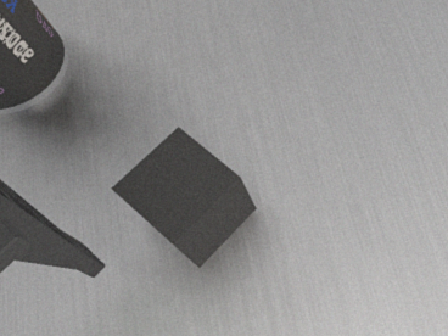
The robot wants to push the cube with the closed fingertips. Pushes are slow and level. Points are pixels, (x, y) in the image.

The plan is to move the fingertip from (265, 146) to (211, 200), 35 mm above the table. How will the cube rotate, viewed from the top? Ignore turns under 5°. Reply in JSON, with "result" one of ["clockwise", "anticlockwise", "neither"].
{"result": "clockwise"}
